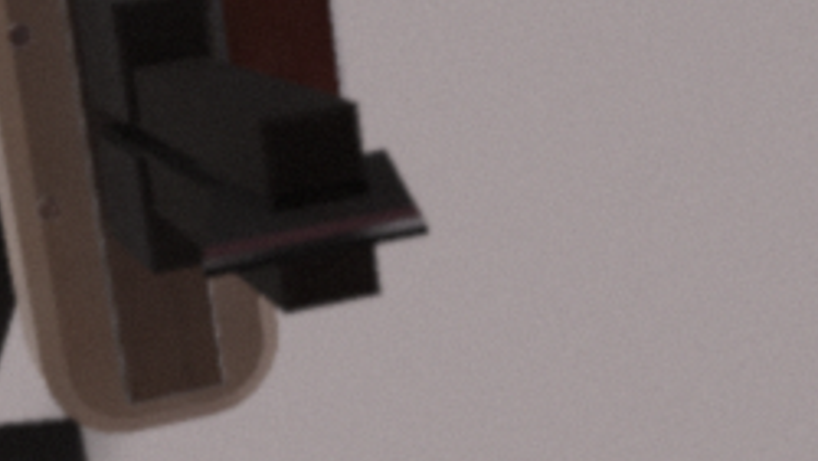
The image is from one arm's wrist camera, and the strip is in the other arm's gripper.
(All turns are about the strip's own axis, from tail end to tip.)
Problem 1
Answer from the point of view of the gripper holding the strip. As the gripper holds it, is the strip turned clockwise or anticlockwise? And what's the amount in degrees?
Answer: 4° clockwise
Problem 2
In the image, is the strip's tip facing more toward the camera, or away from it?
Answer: Toward
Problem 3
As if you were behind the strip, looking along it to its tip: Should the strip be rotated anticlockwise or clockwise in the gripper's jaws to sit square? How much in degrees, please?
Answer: 4° anticlockwise
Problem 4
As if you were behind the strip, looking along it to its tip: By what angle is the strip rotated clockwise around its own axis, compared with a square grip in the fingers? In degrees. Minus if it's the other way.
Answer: 4
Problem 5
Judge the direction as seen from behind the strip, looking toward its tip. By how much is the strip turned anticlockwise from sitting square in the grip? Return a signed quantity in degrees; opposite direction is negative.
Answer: -4
